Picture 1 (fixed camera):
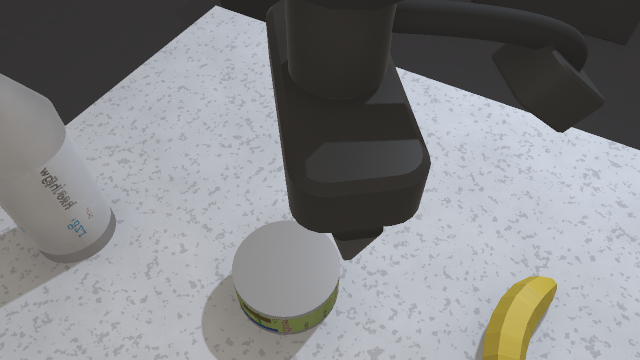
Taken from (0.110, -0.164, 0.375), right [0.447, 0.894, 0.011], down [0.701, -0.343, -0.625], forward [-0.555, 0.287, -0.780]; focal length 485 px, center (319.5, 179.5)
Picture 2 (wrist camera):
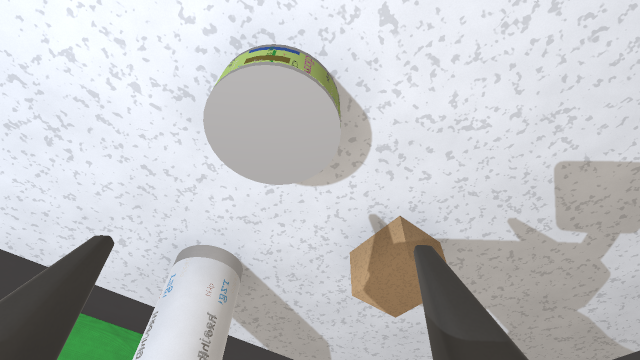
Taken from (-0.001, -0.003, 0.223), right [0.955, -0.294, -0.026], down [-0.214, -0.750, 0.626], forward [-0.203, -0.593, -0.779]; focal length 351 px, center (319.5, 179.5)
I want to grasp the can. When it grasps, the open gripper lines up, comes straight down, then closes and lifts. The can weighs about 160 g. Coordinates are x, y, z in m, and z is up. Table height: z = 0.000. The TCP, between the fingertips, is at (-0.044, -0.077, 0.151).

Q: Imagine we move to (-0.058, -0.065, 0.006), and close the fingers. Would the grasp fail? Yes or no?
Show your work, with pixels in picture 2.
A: Open fingertips: (194, 52) and (344, 56)
Their height above the table: 0.006 m
Way in: clear.
The fingers overlap it by 0.029 m from their tips.
They meet a corner or a slope.
That's too steep for friction to hold.
Answer: Yes
